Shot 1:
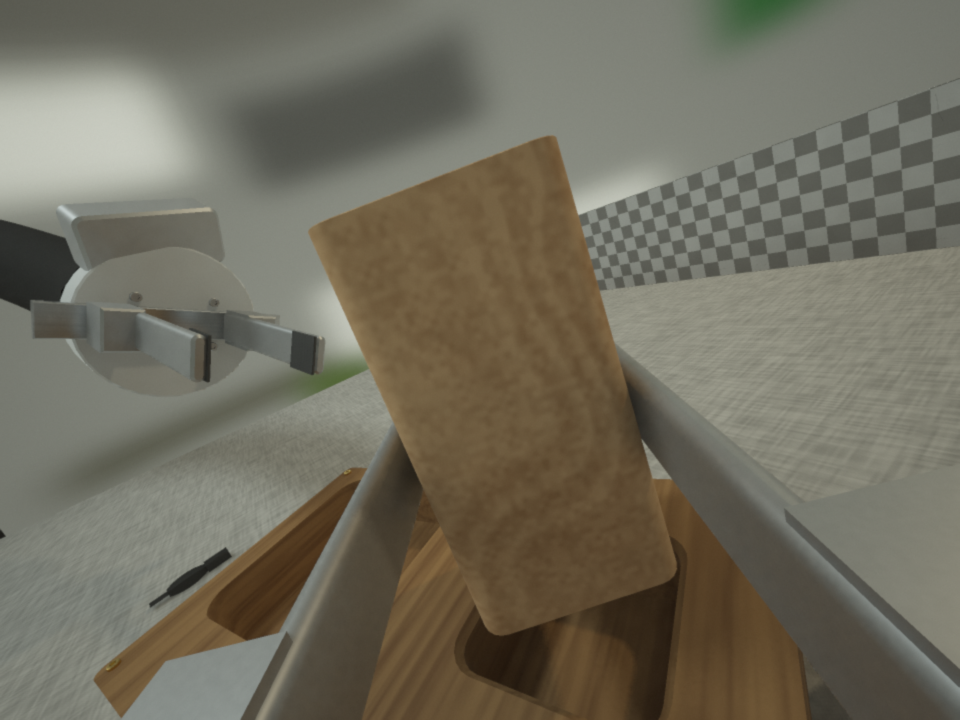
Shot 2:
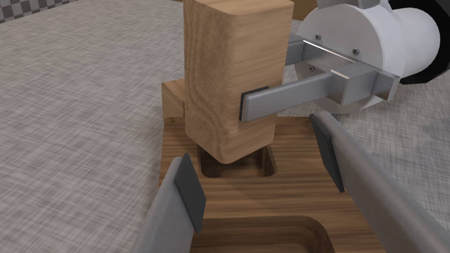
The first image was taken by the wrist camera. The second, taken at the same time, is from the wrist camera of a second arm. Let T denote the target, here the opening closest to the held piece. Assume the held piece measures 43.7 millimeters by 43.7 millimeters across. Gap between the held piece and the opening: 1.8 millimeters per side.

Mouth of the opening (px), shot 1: (571, 597)
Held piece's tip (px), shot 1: (559, 538)
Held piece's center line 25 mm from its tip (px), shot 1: (529, 455)
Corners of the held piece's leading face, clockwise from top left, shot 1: (477, 513), (610, 468), (687, 576), (485, 642)
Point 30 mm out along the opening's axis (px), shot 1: (537, 501)
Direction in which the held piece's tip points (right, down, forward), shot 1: [0.34, 0.91, 0.24]
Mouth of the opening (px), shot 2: (235, 152)
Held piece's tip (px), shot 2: (229, 135)
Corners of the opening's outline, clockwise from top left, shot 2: (199, 132), (262, 132), (276, 174), (201, 176)
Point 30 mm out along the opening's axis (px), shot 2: (238, 114)
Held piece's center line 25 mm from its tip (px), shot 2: (231, 102)
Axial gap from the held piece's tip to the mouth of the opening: 14 mm
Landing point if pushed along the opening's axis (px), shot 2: (227, 153)
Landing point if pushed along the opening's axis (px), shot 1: (574, 579)
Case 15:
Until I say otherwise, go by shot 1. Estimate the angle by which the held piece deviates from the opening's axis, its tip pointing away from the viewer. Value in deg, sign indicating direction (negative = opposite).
-0.8
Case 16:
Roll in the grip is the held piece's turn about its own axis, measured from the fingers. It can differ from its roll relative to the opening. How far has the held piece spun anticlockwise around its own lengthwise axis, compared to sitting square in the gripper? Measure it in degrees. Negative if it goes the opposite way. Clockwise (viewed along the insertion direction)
4.7
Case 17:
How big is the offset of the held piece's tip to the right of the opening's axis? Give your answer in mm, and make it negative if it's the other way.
2
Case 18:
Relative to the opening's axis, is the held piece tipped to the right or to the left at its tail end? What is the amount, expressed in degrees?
0.5° left
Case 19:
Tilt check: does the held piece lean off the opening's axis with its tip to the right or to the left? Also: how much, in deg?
0.5° right
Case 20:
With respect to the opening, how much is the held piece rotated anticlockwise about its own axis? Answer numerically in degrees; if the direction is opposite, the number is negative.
34.2
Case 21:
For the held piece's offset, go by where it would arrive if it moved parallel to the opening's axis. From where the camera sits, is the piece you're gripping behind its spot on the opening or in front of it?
Behind
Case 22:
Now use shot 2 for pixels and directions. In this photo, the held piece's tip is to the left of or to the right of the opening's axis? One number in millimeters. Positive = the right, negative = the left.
-5
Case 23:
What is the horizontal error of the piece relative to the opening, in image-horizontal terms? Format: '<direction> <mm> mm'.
left 5 mm
